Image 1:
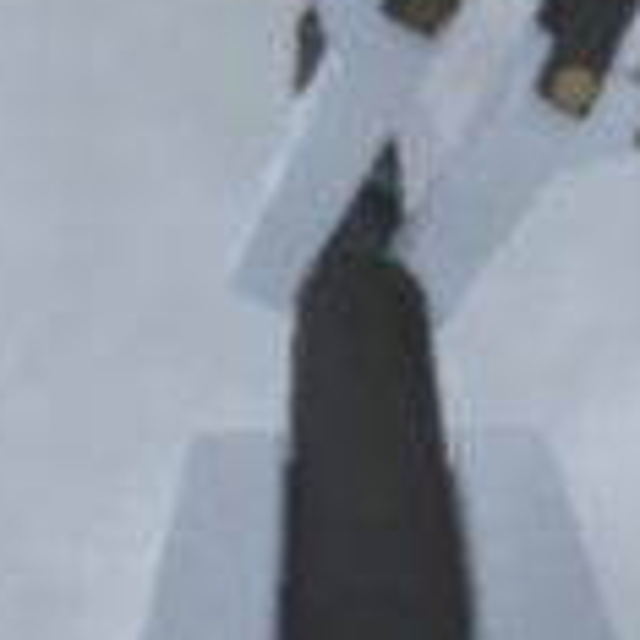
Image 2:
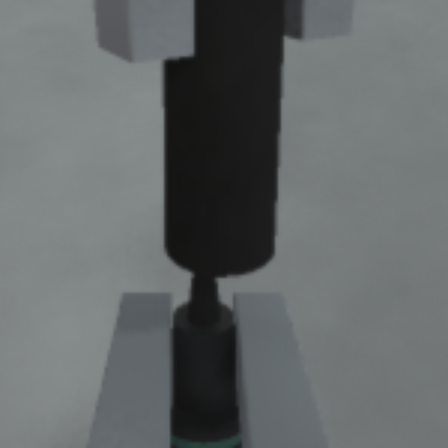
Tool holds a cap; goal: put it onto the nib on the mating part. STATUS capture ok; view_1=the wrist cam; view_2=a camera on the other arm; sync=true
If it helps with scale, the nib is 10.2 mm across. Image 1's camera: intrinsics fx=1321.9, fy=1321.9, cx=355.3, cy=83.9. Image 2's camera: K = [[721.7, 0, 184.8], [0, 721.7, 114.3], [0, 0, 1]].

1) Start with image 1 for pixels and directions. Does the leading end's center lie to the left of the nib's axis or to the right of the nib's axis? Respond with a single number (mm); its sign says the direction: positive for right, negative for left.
+1.4
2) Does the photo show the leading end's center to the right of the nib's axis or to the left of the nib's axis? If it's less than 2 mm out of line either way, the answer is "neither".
neither
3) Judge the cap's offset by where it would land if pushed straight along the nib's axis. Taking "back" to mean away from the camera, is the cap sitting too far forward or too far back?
too far forward
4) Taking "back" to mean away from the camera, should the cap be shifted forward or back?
back
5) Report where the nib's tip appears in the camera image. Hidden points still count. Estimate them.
(348, 329)
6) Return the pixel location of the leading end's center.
(360, 309)
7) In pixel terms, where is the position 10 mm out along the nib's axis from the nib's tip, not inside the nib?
(350, 381)
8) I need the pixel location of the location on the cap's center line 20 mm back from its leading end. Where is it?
(365, 423)
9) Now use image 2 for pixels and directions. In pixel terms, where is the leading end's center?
(219, 249)
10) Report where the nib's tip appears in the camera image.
(204, 262)
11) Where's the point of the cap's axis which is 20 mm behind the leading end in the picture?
(222, 107)
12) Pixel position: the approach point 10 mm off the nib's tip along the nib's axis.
(205, 199)
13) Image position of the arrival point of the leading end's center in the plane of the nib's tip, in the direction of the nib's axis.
(219, 284)
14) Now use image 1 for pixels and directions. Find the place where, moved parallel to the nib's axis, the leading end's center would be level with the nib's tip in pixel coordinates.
(359, 283)
